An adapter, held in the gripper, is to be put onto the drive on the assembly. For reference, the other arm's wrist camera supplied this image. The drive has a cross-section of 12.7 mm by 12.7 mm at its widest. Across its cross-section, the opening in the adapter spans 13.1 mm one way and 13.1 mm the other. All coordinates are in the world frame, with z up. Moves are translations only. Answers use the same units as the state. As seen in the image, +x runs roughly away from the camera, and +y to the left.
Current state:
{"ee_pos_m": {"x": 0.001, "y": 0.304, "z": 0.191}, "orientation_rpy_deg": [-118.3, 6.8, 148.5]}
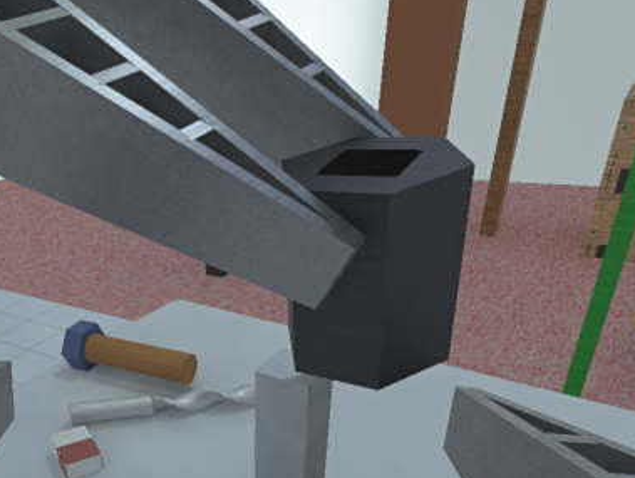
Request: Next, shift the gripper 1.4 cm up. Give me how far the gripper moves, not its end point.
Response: {"x": 0.000, "y": 0.000, "z": 0.014}
